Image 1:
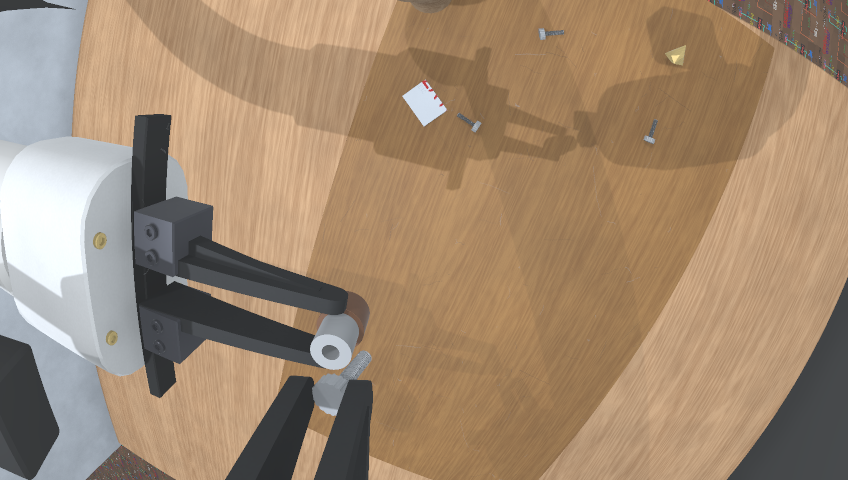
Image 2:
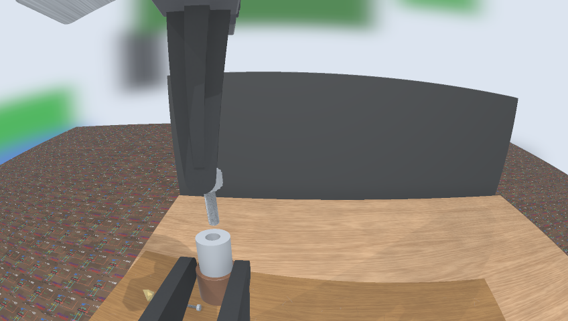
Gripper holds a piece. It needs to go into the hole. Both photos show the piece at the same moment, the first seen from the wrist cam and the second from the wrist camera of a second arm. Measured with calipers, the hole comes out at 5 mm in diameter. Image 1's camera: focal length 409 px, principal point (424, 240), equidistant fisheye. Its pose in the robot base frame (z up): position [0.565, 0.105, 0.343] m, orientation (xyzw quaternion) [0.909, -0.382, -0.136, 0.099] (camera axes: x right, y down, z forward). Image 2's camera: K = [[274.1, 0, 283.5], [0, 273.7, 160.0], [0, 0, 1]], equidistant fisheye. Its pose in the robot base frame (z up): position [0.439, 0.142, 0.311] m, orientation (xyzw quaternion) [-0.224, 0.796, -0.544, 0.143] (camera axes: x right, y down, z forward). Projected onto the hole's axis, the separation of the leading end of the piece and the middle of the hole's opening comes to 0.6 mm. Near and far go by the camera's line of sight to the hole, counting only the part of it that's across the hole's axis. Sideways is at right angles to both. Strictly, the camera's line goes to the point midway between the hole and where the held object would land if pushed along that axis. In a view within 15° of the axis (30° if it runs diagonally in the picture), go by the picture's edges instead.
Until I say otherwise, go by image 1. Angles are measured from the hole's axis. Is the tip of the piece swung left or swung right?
It's swung right.
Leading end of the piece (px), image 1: (365, 356)
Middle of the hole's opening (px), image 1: (330, 352)
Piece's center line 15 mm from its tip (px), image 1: (339, 387)
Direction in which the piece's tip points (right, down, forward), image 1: [0.29, -0.26, 0.92]
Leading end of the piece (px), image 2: (214, 222)
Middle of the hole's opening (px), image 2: (212, 236)
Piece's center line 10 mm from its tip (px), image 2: (210, 199)
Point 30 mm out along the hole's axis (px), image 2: (205, 145)
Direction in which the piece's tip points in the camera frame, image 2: [-0.03, 0.88, 0.47]
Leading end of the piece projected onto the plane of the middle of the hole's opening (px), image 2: (214, 223)
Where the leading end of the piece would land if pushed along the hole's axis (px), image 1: (365, 355)
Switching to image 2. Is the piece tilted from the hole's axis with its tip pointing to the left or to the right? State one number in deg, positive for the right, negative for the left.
3
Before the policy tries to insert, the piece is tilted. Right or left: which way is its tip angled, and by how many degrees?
Right, 3 degrees
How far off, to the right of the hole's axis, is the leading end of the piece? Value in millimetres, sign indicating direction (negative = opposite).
1
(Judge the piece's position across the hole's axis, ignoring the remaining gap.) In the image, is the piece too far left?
No
